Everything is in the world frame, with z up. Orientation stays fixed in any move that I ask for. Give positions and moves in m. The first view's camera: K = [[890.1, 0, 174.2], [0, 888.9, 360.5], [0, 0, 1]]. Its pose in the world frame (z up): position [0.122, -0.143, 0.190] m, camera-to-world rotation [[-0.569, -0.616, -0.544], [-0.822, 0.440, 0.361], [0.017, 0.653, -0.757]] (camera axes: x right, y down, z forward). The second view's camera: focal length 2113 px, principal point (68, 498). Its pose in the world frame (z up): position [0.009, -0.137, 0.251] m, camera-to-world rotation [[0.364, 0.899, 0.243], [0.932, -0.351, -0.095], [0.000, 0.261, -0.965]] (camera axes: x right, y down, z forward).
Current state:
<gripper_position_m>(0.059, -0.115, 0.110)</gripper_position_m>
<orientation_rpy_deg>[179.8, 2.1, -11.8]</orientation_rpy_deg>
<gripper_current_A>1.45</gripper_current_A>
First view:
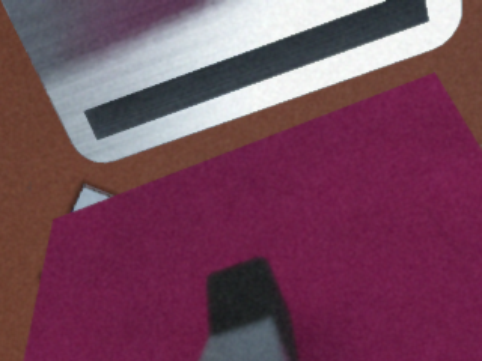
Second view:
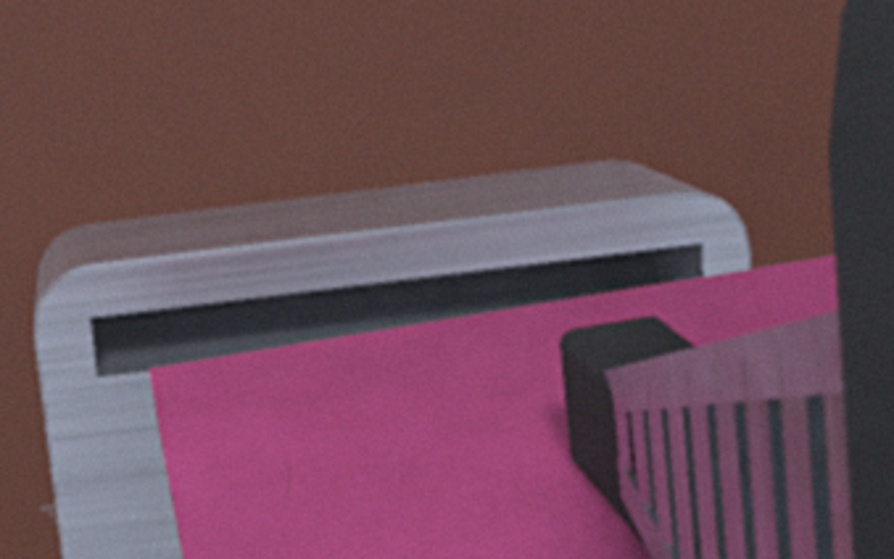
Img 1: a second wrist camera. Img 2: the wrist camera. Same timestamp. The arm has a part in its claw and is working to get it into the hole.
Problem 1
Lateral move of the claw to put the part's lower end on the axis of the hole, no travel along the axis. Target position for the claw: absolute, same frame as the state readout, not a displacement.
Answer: (0.060, -0.120, 0.110)
